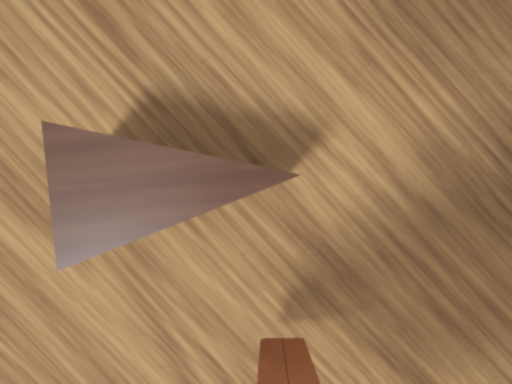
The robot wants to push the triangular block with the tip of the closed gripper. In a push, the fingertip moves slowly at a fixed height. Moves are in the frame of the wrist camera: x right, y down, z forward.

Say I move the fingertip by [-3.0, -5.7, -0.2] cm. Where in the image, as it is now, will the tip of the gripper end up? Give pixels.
[192, 177]

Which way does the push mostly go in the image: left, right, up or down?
up

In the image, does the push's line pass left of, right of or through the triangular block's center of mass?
Right of it

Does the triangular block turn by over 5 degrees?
Yes

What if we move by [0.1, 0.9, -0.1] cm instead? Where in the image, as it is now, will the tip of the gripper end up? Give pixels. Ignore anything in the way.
[284, 374]

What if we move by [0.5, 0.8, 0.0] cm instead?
[296, 371]
